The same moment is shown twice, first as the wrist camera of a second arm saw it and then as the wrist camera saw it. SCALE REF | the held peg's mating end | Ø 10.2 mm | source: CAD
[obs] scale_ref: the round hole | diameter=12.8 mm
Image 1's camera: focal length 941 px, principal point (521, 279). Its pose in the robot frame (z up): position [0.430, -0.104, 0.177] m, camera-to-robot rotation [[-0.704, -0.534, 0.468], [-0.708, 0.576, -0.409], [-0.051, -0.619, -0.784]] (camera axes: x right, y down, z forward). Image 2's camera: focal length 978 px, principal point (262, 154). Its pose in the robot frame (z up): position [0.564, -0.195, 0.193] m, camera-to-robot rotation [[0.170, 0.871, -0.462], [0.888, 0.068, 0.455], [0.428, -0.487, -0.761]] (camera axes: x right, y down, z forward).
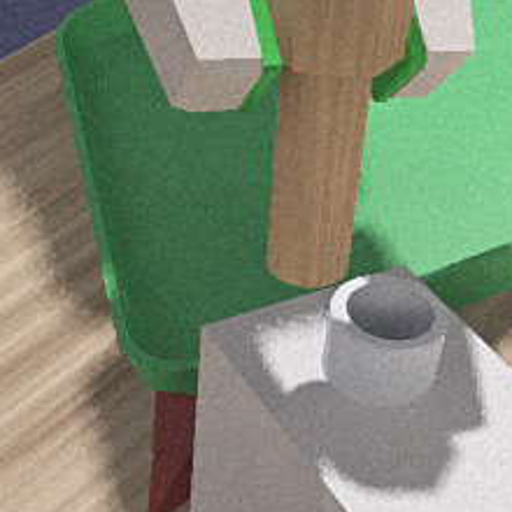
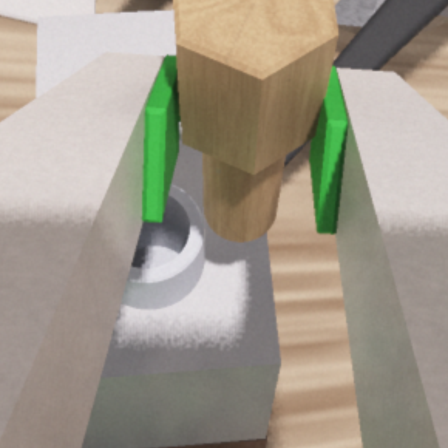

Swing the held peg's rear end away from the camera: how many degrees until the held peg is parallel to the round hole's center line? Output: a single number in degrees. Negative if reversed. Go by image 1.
-4

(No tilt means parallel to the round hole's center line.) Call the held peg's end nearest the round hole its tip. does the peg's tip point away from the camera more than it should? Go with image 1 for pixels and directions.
no

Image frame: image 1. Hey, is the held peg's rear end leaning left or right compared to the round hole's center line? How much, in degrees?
2° left

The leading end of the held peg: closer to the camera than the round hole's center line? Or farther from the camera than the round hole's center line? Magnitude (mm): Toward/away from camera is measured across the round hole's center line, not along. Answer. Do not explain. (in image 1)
6 mm closer

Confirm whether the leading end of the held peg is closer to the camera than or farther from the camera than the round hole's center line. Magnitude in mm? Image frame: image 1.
6 mm closer
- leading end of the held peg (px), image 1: (307, 264)
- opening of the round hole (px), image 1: (390, 310)
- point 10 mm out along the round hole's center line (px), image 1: (402, 255)
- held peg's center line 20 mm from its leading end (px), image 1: (321, 123)
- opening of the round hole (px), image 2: (147, 228)
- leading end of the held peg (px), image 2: (240, 207)
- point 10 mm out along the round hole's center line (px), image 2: (143, 197)
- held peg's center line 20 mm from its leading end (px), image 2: (244, 142)
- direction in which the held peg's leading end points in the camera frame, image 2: [-0.04, 0.44, 0.90]
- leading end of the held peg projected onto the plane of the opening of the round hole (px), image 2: (238, 239)
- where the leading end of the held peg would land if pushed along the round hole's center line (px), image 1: (298, 324)

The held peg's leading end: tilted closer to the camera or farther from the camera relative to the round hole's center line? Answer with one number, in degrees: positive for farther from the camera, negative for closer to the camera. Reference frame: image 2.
4

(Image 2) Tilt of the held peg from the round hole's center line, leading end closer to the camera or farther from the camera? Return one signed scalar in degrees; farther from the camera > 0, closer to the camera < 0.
4
